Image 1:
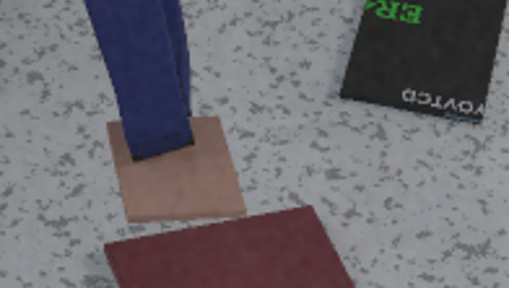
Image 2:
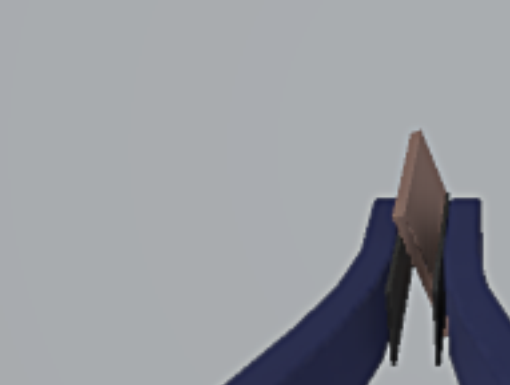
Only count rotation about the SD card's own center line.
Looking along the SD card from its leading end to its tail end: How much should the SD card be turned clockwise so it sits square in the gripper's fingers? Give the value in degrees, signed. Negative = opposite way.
-18

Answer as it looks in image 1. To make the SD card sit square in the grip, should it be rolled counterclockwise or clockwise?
Counterclockwise

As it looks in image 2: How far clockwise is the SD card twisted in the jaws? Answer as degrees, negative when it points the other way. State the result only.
-18

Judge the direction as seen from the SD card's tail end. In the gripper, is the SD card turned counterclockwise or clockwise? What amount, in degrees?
Counterclockwise, 18°

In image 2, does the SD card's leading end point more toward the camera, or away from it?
Away
